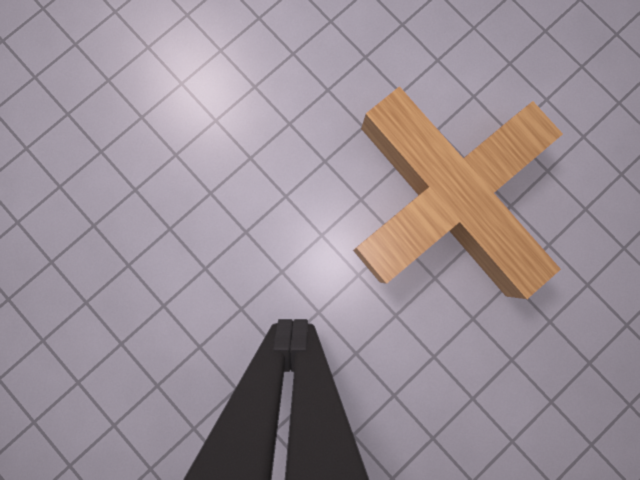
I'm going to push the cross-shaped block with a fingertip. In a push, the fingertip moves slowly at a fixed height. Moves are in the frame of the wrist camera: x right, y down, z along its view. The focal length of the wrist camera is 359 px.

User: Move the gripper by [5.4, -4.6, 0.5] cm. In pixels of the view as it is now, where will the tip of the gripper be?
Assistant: [416, 223]

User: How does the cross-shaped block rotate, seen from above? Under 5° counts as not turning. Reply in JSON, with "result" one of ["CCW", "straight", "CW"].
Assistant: {"result": "straight"}
